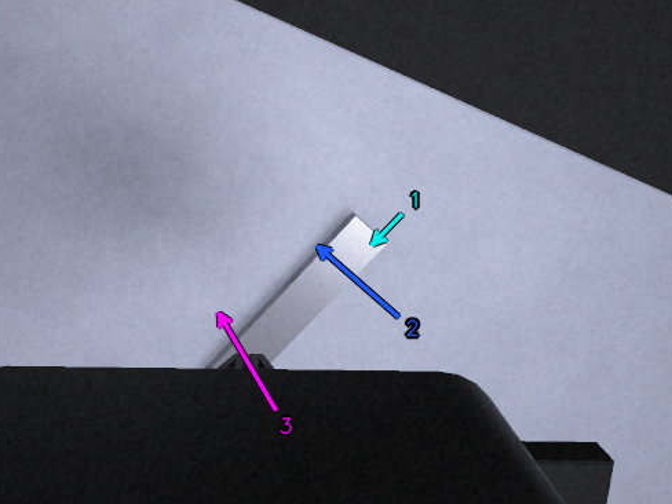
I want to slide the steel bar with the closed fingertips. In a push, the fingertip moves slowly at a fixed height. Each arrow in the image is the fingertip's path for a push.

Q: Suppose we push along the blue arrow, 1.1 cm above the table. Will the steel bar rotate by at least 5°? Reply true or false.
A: true
